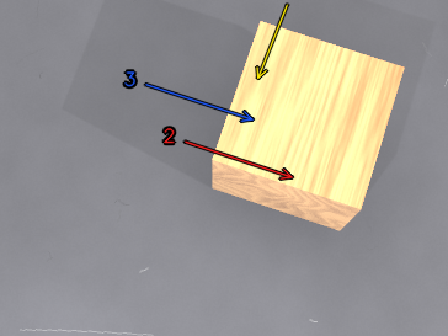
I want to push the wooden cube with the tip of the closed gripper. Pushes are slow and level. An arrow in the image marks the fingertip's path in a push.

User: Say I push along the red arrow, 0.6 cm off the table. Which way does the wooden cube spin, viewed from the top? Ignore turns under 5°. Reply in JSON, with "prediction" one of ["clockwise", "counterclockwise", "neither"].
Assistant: {"prediction": "counterclockwise"}
